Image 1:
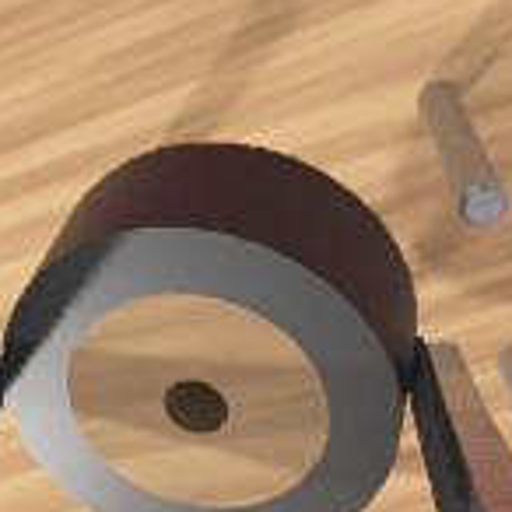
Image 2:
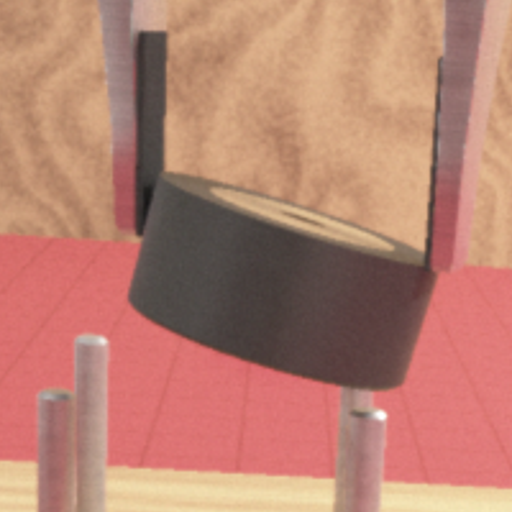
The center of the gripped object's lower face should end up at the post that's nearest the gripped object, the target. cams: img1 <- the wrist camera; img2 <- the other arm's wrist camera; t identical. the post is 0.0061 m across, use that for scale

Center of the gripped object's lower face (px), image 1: (232, 307)
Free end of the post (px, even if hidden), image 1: (123, 331)
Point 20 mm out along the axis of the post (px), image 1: (113, 415)
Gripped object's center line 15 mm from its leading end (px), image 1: (205, 381)
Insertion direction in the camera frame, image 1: [0.00, -0.54, 0.84]
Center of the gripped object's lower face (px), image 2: (266, 343)
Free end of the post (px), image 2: (367, 409)
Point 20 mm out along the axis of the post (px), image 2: (375, 282)
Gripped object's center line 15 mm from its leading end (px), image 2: (294, 249)
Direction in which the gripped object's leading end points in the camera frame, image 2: [-0.31, 0.91, 0.28]
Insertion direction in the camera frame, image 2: [-0.08, 0.94, 0.33]
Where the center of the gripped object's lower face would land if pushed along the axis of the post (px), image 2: (263, 407)
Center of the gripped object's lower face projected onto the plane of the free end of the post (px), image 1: (231, 269)

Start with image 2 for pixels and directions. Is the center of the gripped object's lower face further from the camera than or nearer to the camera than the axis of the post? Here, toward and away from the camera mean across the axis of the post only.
Nearer

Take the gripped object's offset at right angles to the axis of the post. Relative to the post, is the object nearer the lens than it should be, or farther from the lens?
Nearer

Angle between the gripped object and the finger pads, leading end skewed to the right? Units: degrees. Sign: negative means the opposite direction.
-12

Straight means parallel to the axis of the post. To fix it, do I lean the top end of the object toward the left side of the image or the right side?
Left side

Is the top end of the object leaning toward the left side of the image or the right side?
Right side

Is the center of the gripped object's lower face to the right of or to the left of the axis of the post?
Left

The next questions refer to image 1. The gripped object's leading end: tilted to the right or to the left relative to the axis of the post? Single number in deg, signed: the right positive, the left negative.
12
